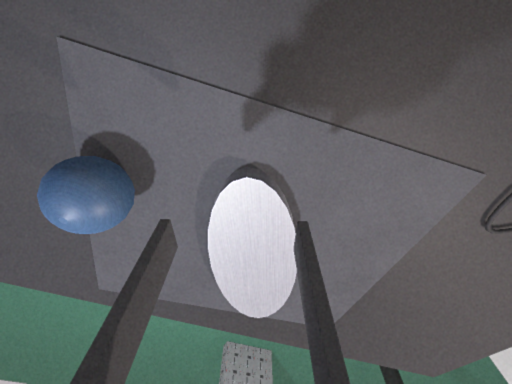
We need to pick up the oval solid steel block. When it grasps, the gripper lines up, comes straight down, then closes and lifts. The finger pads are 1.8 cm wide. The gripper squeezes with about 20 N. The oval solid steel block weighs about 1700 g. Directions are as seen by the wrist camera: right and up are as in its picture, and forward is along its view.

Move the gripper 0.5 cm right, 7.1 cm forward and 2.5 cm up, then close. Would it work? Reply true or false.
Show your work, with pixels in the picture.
Open fingertips: [214, 182] and [284, 183]
Their height above the table: 1.1 cm
Way in: clear.
The fingers overlap it by 0.6 cm from their tips.
They meet a corner or a slope.
That's too steep for friction to hold.
Answer: false
